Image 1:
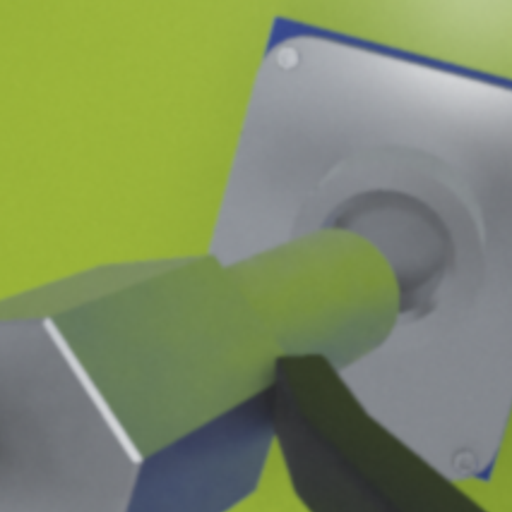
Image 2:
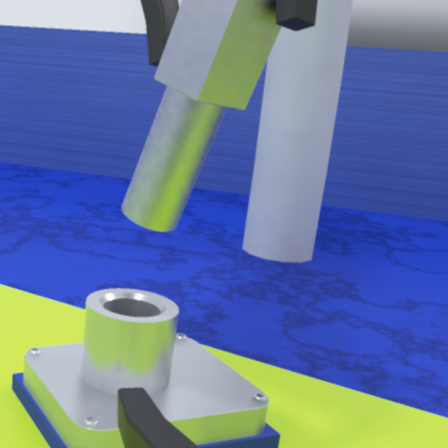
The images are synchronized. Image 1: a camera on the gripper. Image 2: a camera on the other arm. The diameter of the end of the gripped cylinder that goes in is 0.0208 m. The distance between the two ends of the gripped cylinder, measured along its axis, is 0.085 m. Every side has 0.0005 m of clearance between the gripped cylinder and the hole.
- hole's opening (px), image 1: (384, 258)
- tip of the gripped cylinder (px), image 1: (336, 293)
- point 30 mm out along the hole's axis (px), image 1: (371, 294)
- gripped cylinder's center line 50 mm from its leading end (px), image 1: (174, 375)
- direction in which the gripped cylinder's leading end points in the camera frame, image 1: [0.56, -0.07, 0.82]
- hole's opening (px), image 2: (132, 304)
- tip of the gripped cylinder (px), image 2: (149, 215)
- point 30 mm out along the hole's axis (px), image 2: (140, 228)
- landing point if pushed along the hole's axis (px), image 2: (138, 309)
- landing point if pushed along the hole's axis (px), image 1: (357, 250)
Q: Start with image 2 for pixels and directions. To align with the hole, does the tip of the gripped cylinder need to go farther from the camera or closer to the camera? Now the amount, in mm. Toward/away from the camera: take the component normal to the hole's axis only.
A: farther, 4.3 mm
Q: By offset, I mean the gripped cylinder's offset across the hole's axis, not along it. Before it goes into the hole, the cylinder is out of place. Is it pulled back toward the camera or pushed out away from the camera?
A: Pulled back
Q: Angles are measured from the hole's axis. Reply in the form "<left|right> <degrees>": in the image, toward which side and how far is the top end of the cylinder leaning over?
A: right 14
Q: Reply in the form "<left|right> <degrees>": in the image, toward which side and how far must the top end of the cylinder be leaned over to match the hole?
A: left 14
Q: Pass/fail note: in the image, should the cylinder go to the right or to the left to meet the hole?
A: To the left
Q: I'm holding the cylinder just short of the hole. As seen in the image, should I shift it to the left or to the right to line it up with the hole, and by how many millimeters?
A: To the left, 2.6 mm
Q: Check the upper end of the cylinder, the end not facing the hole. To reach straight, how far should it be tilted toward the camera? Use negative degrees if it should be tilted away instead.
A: -12°
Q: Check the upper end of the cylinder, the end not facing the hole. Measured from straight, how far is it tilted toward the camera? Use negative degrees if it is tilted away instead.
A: 12°
